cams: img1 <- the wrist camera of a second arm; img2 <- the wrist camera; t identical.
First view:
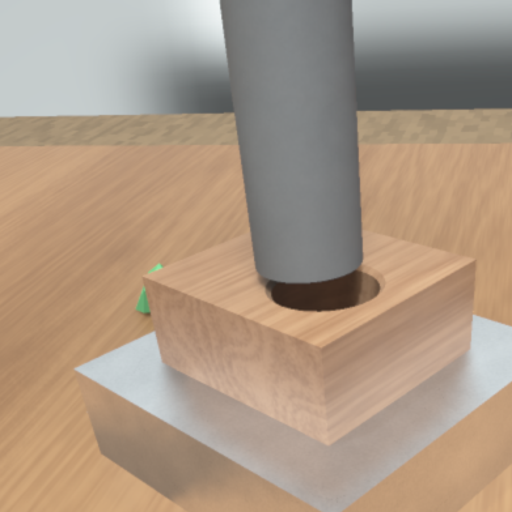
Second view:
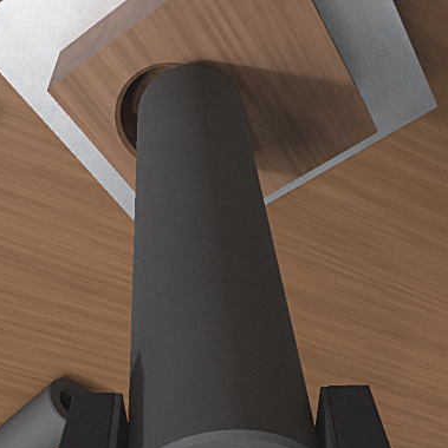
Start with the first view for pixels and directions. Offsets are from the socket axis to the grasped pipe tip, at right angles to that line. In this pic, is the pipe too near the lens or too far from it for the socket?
Too far
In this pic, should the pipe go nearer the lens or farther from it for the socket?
Nearer
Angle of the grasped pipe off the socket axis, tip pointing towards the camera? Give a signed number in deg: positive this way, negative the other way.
2
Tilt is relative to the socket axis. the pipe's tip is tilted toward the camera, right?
yes
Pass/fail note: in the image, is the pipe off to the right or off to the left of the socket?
Off to the left
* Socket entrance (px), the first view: (325, 284)
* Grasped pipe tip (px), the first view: (309, 261)
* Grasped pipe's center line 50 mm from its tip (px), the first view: (291, 60)
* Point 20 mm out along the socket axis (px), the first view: (320, 213)
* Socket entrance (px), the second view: (172, 120)
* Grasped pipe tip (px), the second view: (190, 118)
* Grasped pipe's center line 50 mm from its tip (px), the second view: (200, 214)
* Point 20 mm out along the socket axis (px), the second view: (171, 153)
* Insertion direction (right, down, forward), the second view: [-0.05, -0.71, 0.70]
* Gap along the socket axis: 5.1 mm
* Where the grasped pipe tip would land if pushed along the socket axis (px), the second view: (190, 110)
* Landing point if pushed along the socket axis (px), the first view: (310, 278)
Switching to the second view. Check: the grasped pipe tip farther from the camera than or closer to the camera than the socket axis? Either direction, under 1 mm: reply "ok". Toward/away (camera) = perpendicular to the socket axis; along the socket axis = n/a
Closer
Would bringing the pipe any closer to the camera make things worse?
Yes
